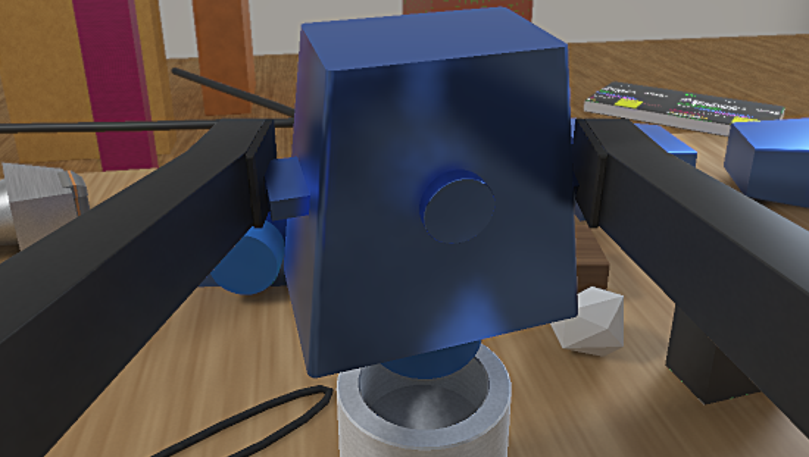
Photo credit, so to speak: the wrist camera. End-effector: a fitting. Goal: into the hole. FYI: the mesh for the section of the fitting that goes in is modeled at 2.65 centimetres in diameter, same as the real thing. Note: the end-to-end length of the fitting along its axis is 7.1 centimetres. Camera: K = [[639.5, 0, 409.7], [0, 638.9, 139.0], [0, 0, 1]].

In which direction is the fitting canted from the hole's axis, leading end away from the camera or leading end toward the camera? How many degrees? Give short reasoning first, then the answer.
Leading end at (423, 335)
50 mm back along its center line: (426, 139)
If it were straight, that would be at (424, 127)
The difference has a component of 10.0 px toward the camera
At about 1.7 px/mm, that's 10.0 / 1.7 = 5.9 mm
Its tail end leans asin(5.9 / 50) = 7° that way, so its leading end points away from the camera
=> 7 degrees away

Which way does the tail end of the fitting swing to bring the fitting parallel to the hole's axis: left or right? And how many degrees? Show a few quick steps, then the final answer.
Leading end at (423, 335)
50 mm back along its center line: (426, 139)
If it were straight, that would be at (424, 127)
The difference has a component of 1.9 px right
At about 5.1 px/mm, that's 1.9 / 5.1 = 0.4 mm
Its tail end leans asin(0.4 / 50) = 0° that way
=> 0 degrees

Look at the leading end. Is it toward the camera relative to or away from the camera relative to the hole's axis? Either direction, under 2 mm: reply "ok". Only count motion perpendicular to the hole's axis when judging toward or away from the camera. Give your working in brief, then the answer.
Leading end at (423, 335), hole at (423, 379)
Gap along the axis ≈ 6.8 mm
Pushed straight in, it lands at (423, 360)
Its miss has a component of 19.2 px away from the camera
Scale that way ≈ 3.01 px/mm
Offset = 19.2 / 3.01 = 6.4 mm
=> Away

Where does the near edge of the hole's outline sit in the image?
(423, 428)

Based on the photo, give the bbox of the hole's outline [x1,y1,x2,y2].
[360, 339, 487, 427]

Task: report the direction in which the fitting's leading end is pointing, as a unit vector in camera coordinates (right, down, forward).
[0.00, 0.89, 0.45]

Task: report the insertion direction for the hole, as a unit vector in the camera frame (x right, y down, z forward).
[0.00, 0.94, 0.34]

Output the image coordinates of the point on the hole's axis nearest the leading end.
(424, 354)
